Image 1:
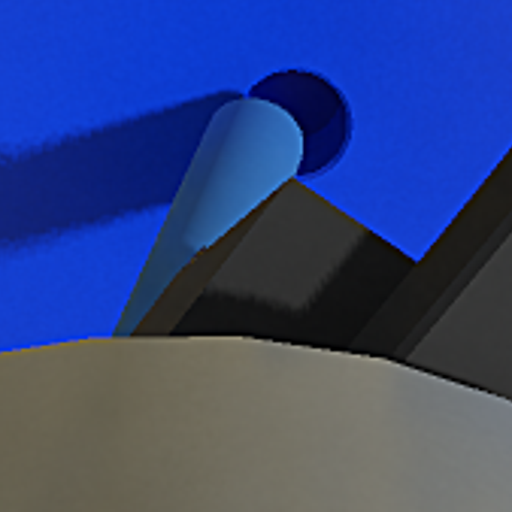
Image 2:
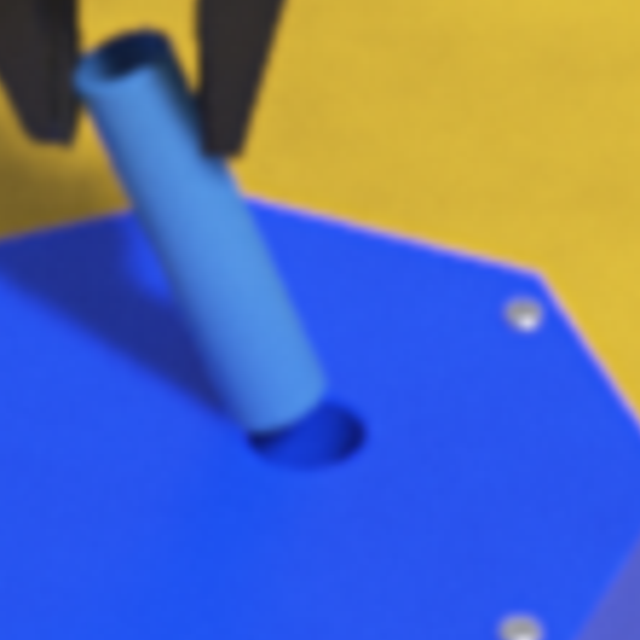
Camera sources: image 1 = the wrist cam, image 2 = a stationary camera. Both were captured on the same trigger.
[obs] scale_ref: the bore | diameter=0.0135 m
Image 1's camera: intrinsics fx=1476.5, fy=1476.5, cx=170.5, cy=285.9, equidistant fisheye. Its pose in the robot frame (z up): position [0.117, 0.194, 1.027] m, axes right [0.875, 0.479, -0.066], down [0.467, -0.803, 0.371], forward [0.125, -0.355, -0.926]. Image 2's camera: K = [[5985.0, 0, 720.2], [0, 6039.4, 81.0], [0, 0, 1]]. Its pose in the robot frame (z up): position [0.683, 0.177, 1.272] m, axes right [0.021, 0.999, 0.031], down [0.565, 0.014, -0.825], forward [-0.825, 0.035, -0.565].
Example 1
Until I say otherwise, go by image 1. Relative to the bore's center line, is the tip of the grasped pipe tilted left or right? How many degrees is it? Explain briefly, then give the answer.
Tip at [255, 140]
10 mm back along its center line: [236, 186]
If it were straight, that would be at [254, 164]
The difference has a component of 18.2 px left
At about 8.75 px/mm, that's 18.2 / 8.75 = 2.1 mm
Its back end leans asin(2.1 / 10) = 12° that way, so its tip points right
=> 12 deg right

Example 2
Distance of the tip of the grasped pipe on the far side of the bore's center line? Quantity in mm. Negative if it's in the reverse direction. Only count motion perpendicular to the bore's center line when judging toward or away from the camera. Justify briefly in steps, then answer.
Image 1: tip at [255, 140], bore at [292, 125]
Image 2: tip at [277, 397], bore at [306, 430]
Let g be the gap along the axis, d the offset away from image 1's camera, and s the offset to the right in image 1
s ≈ -4.5 mm
In image 1 it looks 1.6 mm out along the axis: 0.27 g + 0.96 d + 0.04 s = 1.6
In image 2 it looks 3.8 mm out along the axis: 0.79 g - 0.28 d - 0.54 s = 3.8
Solving: g = 2.2 mm, d = 1.2 mm
=> 1.2

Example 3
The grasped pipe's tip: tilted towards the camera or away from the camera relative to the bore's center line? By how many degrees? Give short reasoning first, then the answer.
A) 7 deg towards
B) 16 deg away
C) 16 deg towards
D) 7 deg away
Tip at [255, 140]
10 mm back along its center line: [236, 186]
If it were straight, that would be at [254, 164]
The difference has a component of 23.7 px away from the camera
At about 8.34 px/mm, that's 23.7 / 8.34 = 2.8 mm
Its back end leans asin(2.8 / 10) = 16° that way, so its tip points towards the camera
=> C

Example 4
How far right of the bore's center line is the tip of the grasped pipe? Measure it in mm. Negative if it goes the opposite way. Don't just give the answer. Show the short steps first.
Tip at [255, 140], bore at [292, 125]
Gap along the axis ≈ 2.2 mm
Pushed straight in, it lands at [255, 135]
Its miss has a component of 36.9 px left
Scale that way ≈ 8.23 px/mm
Offset = 36.9 / 8.23 = 4.5 mm
=> -4.5
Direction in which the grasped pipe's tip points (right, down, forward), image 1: [0.26, -0.61, 0.75]
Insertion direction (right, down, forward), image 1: [0.07, -0.37, 0.93]
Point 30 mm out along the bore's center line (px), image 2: [303, 214]
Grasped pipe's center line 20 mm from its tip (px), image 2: [213, 258]
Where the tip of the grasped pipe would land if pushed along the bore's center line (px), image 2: [277, 412]

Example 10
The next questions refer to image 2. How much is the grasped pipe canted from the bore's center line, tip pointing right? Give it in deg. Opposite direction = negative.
20

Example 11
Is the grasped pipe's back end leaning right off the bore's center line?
No
